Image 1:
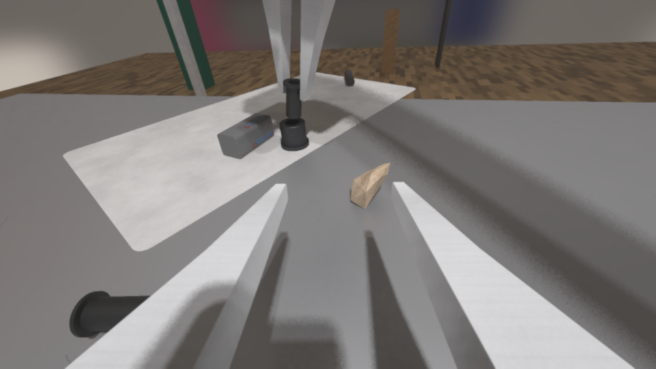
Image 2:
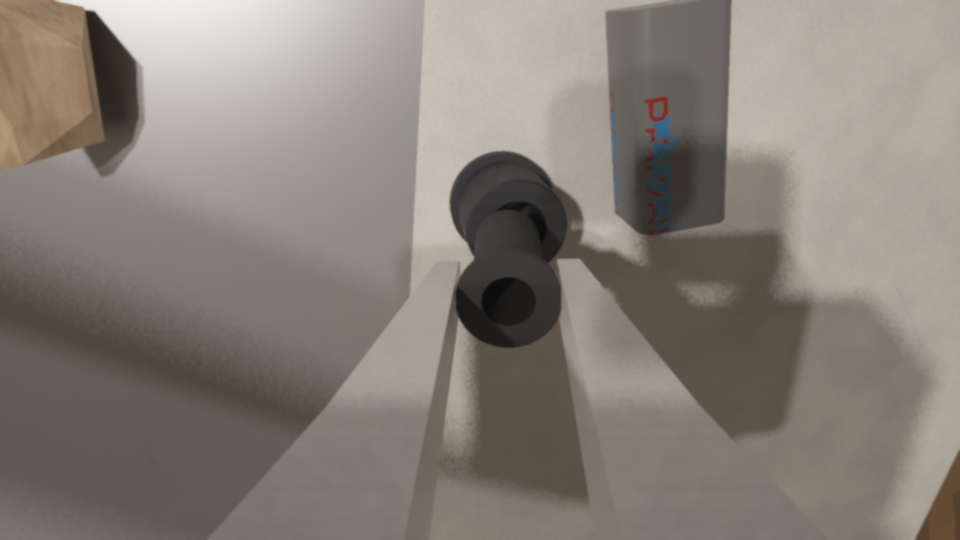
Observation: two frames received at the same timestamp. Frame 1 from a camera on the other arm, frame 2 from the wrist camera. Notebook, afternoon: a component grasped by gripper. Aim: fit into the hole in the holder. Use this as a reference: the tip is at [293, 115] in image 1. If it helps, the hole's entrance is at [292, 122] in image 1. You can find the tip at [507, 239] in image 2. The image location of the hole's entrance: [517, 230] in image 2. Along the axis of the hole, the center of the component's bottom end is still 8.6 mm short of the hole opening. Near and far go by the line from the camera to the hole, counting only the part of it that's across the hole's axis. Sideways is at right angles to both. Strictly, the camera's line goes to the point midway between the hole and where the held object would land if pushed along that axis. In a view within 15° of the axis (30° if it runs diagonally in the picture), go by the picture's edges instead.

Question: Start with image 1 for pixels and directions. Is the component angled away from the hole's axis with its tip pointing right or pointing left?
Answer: left
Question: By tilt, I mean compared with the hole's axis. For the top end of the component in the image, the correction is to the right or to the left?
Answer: left
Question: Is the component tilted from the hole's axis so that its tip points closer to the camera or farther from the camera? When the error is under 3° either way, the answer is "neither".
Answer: farther
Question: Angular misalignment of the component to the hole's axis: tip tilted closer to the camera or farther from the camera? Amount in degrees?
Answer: 6° farther
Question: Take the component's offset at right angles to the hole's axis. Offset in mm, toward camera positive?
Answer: 3.5 mm
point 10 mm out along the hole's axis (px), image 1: [290, 112]
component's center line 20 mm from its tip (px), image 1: [293, 95]
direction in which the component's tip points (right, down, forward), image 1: [-0.10, 0.75, 0.66]
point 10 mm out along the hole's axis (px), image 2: [525, 243]
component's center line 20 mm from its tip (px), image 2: [508, 274]
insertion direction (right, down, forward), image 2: [-0.14, -0.38, 0.91]
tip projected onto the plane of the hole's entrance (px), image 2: [501, 228]
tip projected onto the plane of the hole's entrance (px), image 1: [294, 123]
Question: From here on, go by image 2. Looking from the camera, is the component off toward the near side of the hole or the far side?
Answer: Near side
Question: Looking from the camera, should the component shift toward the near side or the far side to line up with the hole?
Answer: Far side
